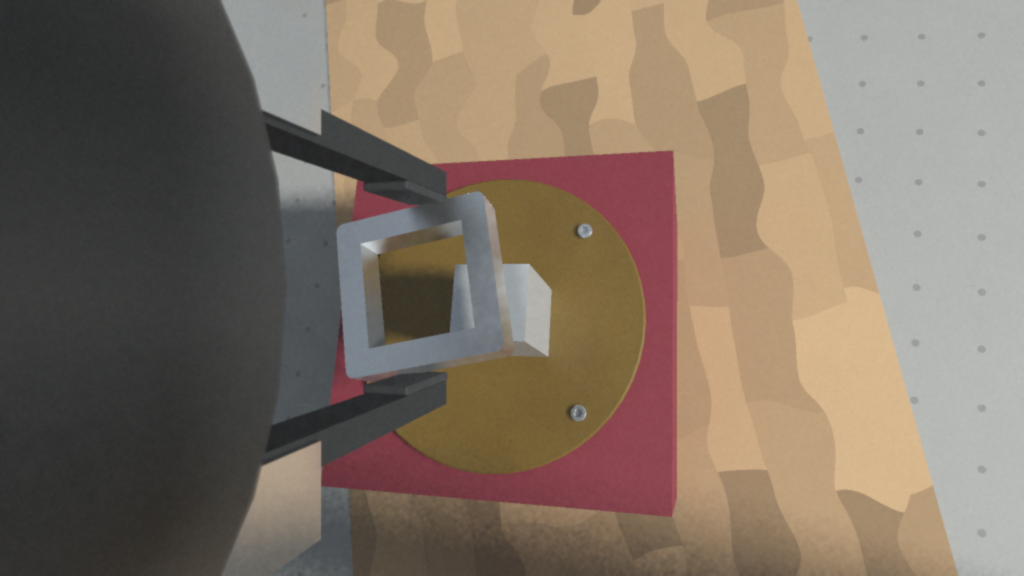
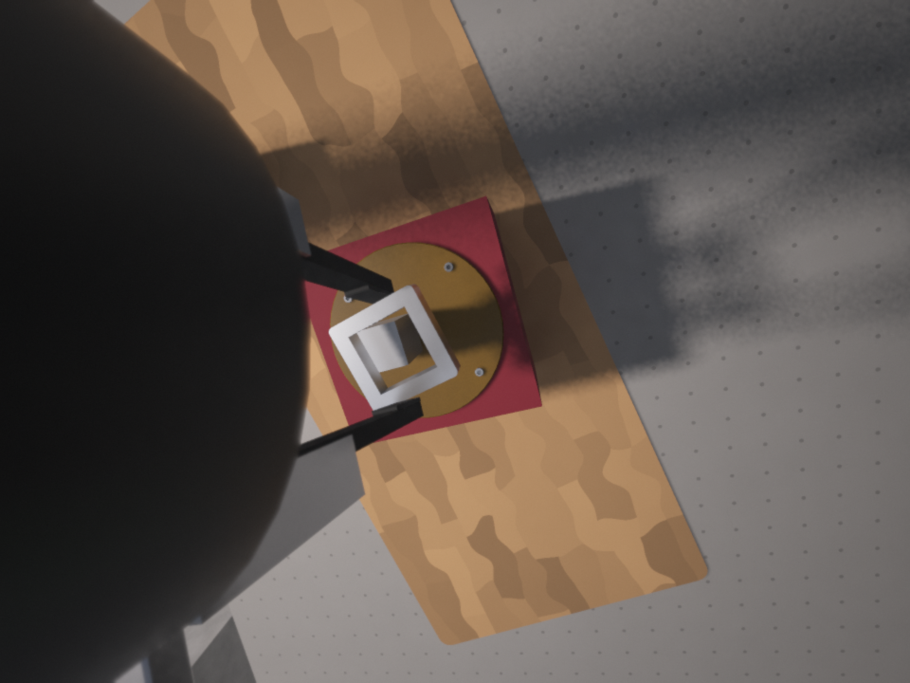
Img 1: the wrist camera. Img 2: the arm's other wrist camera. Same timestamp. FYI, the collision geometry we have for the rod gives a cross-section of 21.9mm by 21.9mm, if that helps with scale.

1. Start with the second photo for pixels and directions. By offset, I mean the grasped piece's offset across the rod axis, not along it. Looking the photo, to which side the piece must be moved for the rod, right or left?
Left
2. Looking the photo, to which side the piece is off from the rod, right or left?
Right
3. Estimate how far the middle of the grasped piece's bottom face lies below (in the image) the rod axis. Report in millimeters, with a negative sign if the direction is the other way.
-3.8
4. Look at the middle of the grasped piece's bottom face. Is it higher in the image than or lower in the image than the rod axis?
higher
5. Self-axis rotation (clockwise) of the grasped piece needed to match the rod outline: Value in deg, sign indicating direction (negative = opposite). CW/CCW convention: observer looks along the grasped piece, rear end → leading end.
12
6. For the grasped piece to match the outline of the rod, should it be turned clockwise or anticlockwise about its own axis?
clockwise
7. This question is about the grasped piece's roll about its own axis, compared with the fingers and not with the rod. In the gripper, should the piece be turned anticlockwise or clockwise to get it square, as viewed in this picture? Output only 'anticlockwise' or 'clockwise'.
clockwise
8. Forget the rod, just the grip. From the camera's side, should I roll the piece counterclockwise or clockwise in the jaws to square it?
clockwise
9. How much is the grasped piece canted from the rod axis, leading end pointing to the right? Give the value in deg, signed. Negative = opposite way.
0
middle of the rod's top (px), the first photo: (488, 301)
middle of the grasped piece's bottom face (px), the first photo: (430, 292)
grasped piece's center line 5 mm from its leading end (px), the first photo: (422, 288)
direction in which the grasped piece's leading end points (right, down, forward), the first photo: [0.26, 0.23, 0.94]
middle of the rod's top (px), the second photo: (380, 348)
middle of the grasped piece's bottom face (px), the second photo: (398, 347)
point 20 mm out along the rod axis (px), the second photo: (365, 358)
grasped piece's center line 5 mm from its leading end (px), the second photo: (395, 349)
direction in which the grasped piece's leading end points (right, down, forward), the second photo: [0.16, -0.22, 0.96]
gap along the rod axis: 11.5 mm
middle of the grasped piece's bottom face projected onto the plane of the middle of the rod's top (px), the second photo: (405, 341)
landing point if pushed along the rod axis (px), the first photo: (445, 301)
